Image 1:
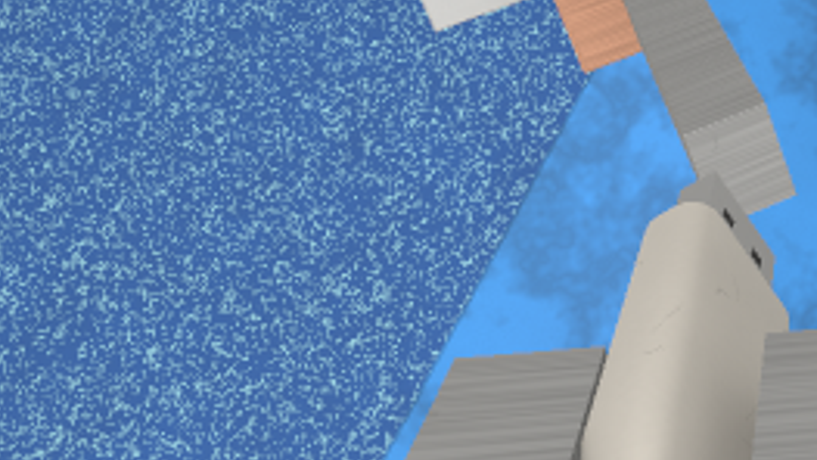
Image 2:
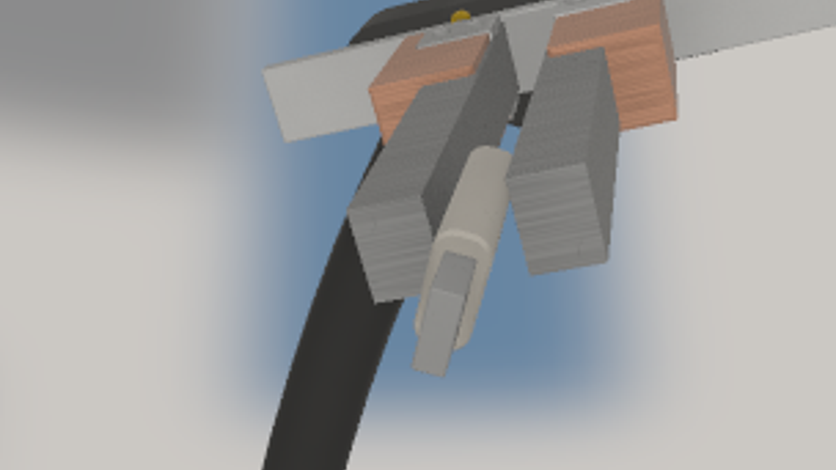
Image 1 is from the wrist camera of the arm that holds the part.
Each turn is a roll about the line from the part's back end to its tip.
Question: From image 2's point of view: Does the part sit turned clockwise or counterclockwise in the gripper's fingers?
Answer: clockwise
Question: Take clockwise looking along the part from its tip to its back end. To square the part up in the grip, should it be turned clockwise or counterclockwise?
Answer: counterclockwise
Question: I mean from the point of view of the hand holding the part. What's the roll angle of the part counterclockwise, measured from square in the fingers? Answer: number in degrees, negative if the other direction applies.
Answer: 27
